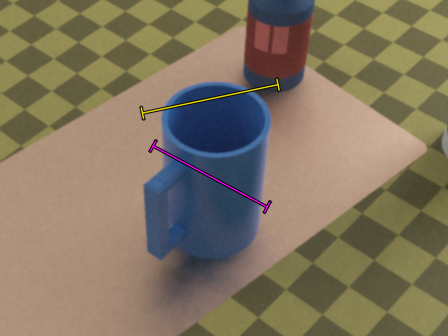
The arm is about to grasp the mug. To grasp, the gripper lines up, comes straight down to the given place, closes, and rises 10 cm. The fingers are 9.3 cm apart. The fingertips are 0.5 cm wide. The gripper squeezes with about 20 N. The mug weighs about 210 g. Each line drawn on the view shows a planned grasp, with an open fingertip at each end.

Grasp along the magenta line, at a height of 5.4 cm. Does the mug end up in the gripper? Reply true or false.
true
